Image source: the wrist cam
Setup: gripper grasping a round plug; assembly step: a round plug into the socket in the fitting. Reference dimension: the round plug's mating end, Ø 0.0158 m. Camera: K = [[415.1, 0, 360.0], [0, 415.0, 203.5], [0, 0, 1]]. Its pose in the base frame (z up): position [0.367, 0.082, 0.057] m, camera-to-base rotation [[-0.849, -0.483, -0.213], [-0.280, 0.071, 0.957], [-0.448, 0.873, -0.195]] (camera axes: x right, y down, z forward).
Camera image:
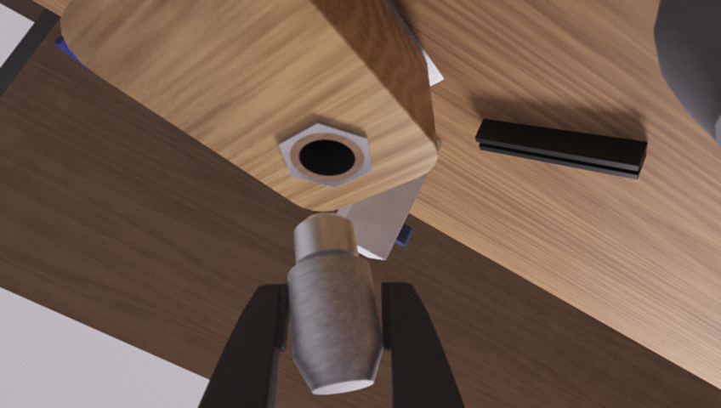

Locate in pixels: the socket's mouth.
x=327, y=158

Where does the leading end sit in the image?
x=323, y=223

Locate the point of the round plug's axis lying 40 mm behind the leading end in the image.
x=342, y=385

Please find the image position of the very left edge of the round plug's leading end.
x=302, y=225

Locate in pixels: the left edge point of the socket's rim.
x=298, y=156

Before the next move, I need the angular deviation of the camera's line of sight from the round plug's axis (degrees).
60°

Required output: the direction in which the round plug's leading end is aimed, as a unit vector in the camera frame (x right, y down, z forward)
[-0.15, -0.84, 0.52]

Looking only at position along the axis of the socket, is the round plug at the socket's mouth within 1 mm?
No

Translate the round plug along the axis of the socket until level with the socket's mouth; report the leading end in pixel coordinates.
x=327, y=160

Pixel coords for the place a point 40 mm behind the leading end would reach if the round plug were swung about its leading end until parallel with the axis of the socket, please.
x=311, y=386

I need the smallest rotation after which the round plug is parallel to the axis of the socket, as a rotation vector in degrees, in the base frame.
[-3, 8, 4]

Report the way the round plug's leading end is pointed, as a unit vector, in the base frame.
[0.42, 0.49, -0.77]

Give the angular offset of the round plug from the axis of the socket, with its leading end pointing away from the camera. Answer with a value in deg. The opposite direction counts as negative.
-1

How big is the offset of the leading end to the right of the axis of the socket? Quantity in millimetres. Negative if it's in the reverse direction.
0.2

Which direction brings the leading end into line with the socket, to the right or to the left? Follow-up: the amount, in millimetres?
Left, 0.2 mm

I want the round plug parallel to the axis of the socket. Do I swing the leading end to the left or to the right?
Right

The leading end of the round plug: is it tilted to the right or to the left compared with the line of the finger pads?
Left
